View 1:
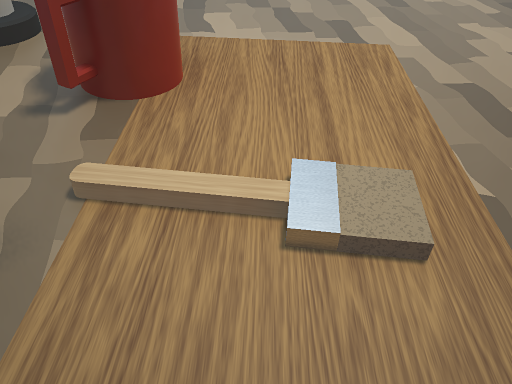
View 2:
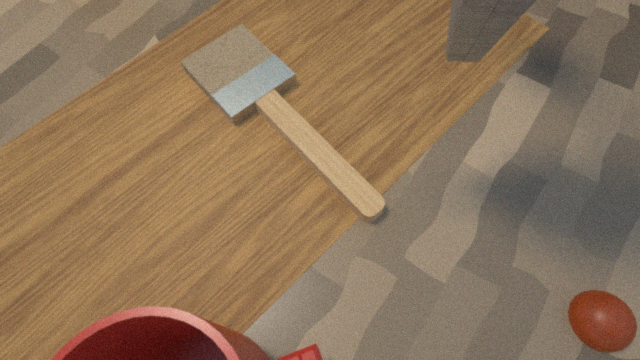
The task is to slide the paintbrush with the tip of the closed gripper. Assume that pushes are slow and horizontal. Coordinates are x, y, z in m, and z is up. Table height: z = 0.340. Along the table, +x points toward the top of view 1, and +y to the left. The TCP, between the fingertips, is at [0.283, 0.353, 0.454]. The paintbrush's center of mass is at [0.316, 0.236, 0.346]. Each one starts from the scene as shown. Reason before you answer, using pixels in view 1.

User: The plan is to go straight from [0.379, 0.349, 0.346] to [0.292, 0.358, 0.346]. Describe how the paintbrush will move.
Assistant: Center of mass: [288, 199]
Path: [113, 134] to [49, 224]
Looking along the push, its line passes 0.119 m right of the center of mass.
Pushing on the right turns it counterclockwise.
Answer: It slides, and turns counterclockwise by about 20° (seen from above).

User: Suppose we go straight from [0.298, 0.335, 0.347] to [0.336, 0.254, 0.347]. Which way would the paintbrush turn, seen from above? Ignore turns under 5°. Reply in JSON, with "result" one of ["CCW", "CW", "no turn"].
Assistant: Center of mass: [288, 199]
Path: [98, 215] to [255, 175]
Looking along the push, its line passes 0.026 m left of the center of mass.
Pushing on the left turns it clockwise.
Answer: {"result": "CW"}

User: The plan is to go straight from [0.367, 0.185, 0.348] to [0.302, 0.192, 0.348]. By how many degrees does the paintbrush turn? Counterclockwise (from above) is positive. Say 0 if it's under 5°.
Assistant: Center of mass: [288, 199]
Path: [361, 148] to [371, 216]
Looking along the push, its line passes 0.044 m left of the center of mass.
Pushing on the left turns it clockwise.
Answer: -21
